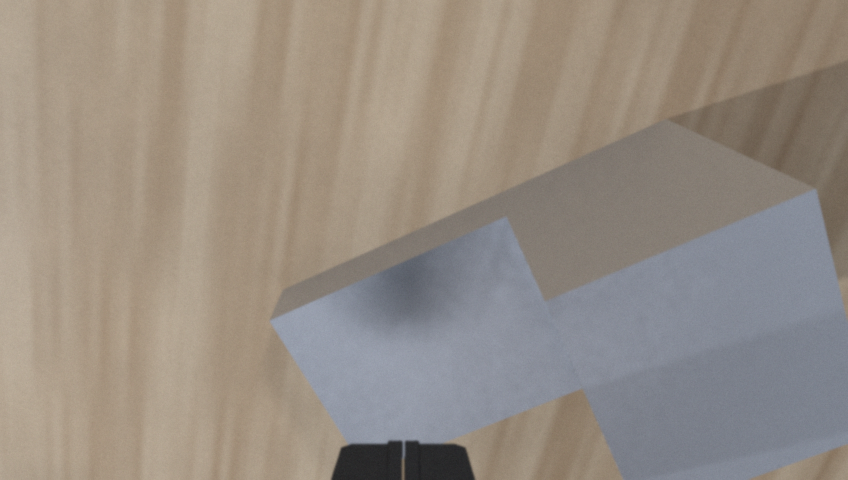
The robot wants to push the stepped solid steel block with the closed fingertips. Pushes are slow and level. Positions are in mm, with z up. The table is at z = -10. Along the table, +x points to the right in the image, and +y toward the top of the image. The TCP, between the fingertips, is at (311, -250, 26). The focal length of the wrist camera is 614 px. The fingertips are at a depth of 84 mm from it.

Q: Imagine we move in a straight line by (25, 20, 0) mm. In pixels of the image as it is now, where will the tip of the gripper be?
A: (598, 333)

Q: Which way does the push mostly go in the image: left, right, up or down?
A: right

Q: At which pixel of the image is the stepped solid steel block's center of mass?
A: (582, 308)

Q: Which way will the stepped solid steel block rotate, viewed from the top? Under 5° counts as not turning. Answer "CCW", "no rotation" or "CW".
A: CW

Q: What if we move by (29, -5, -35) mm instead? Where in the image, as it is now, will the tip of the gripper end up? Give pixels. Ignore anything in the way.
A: (553, 358)

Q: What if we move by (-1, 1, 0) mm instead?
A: (393, 460)

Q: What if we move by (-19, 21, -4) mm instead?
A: (250, 317)

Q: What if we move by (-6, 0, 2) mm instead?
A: (360, 477)

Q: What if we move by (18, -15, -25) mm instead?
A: (502, 434)
